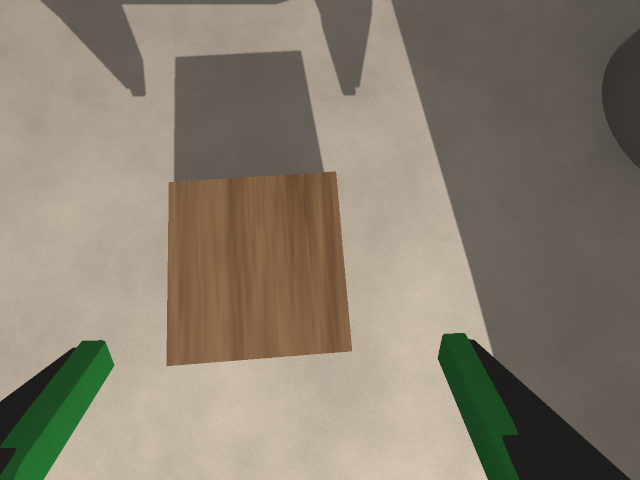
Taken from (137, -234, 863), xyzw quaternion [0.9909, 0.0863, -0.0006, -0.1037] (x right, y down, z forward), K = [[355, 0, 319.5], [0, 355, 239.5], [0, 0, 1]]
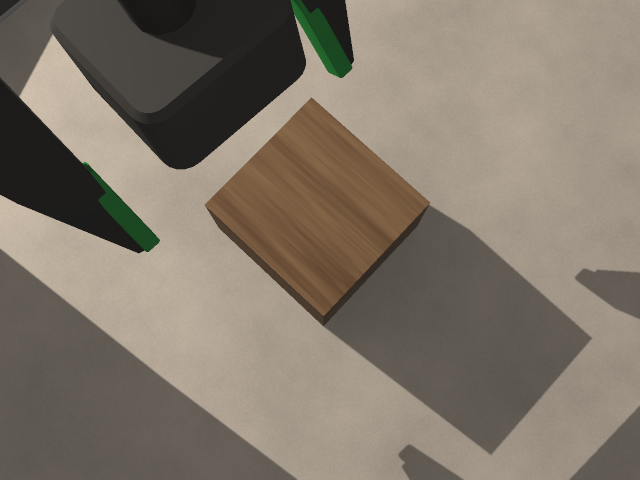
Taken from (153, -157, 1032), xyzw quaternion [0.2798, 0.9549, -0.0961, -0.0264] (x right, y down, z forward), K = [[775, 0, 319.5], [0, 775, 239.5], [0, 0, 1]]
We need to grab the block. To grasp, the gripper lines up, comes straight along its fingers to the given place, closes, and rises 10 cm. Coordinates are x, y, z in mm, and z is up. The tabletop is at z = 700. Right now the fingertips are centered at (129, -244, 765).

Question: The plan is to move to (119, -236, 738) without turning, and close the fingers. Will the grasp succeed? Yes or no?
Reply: Yes

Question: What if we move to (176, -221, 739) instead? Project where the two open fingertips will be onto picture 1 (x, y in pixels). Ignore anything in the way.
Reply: (304, 301) and (553, 296)

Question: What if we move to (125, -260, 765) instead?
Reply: (75, 414) and (415, 406)
